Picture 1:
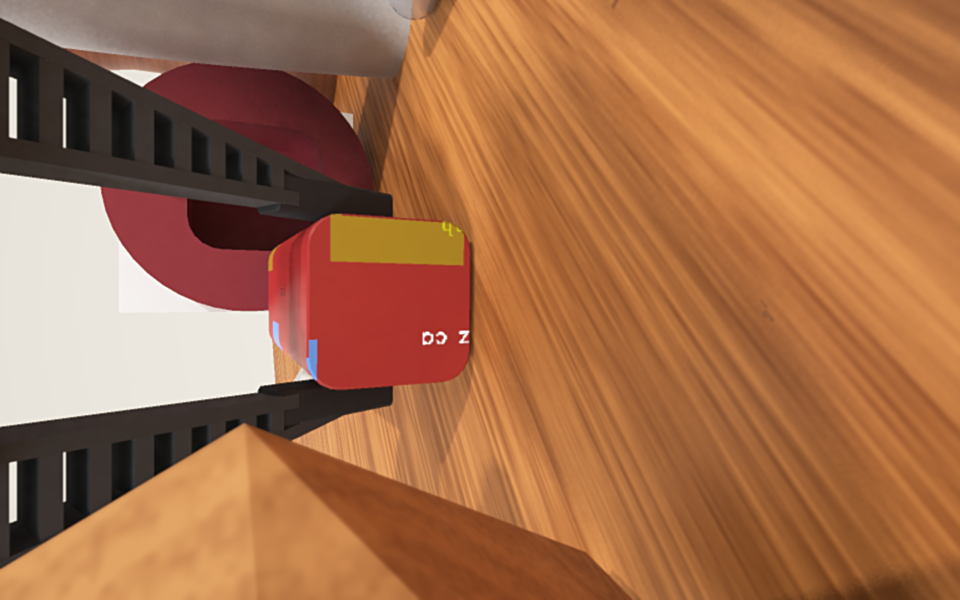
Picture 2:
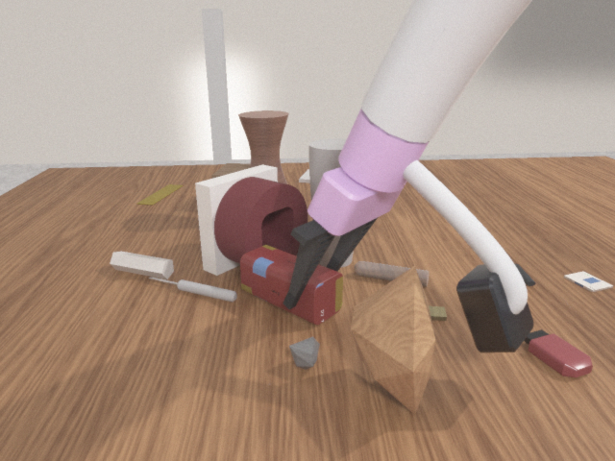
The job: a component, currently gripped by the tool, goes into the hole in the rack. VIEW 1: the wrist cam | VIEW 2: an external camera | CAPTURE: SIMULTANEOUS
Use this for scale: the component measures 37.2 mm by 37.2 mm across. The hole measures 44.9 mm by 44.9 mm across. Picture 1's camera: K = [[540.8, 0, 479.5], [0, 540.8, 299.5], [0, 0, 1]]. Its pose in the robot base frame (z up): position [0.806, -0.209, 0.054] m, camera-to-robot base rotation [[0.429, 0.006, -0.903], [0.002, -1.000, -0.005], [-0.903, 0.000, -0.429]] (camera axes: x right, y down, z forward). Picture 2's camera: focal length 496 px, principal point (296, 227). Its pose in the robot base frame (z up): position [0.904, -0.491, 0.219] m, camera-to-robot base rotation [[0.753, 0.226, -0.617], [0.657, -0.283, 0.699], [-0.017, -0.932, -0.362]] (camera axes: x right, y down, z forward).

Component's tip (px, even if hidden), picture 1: (323, 295)
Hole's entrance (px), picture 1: (258, 187)
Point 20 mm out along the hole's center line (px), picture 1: (262, 176)
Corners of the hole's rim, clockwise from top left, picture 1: (187, 114), (323, 132), (323, 253), (187, 248)
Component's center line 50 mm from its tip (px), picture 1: (355, 298)
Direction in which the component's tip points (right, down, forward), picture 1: [-0.44, -0.02, 0.90]
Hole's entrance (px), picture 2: (278, 232)
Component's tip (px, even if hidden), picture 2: (255, 267)
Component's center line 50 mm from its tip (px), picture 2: (296, 284)
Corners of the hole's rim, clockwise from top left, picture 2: (261, 216), (293, 204), (294, 246), (263, 261)
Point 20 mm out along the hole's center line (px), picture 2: (294, 237)
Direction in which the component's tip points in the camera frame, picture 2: [-0.74, -0.24, 0.62]
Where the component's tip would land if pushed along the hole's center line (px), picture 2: (250, 265)
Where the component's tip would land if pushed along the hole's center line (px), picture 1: (320, 295)
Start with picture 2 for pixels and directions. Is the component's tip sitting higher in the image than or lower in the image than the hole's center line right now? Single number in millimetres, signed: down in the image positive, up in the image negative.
38
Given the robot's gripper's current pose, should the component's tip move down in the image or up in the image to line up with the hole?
Up
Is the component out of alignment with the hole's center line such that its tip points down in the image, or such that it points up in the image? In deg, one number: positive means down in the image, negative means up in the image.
-1
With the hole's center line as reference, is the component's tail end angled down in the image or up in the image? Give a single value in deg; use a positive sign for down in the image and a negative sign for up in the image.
1
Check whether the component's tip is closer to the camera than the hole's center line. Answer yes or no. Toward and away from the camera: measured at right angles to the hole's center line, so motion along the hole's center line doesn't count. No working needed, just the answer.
Yes
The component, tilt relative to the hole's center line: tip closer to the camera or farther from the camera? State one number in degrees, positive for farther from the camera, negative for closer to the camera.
0
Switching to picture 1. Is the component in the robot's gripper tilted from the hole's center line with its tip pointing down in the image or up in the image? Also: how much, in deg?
Up, 1°
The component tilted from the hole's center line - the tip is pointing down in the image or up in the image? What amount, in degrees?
Up, 1°
